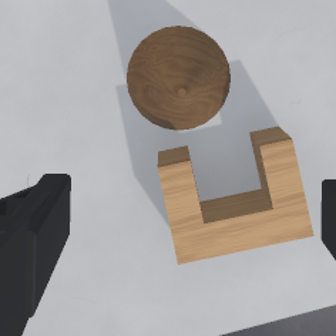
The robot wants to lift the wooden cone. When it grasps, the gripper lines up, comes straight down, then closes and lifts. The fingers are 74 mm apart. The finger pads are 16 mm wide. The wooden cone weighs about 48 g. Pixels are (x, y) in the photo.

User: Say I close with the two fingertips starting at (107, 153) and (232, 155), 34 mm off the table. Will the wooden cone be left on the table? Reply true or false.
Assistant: true
